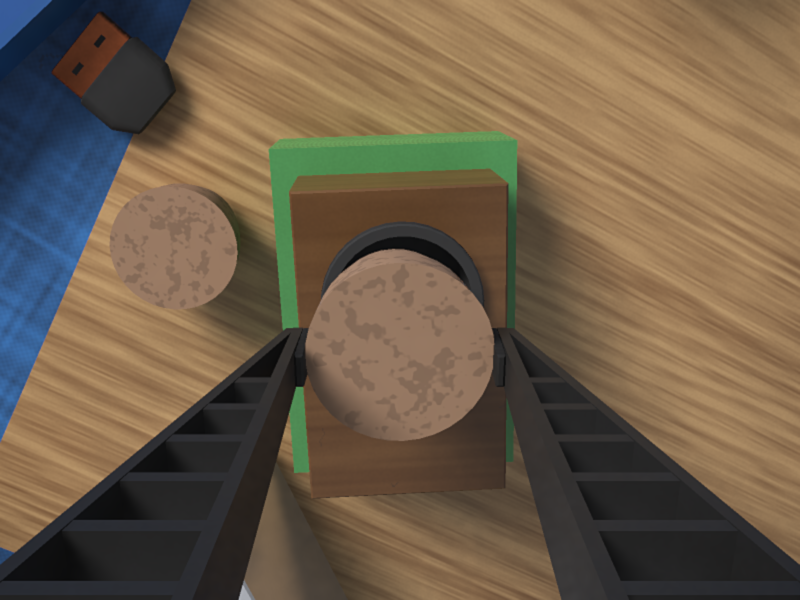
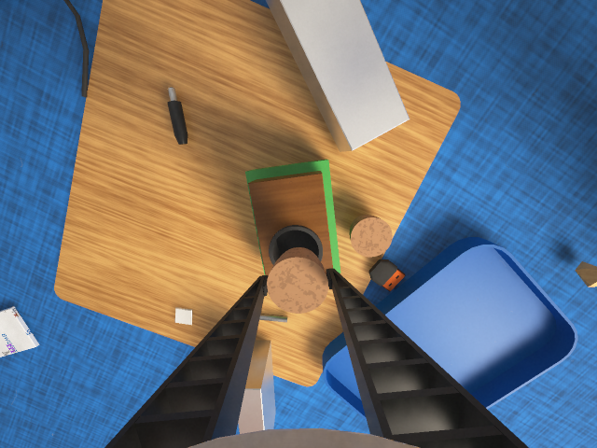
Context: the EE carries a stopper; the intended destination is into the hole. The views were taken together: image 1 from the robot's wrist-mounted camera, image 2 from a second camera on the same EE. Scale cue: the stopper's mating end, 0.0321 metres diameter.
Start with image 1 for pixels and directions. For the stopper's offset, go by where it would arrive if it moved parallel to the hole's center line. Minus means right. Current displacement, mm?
2.0 mm

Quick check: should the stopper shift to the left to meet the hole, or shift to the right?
It should shift to the right.

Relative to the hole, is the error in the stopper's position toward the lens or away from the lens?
Toward the lens

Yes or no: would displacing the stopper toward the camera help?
No

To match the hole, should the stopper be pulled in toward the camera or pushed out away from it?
Pushed out
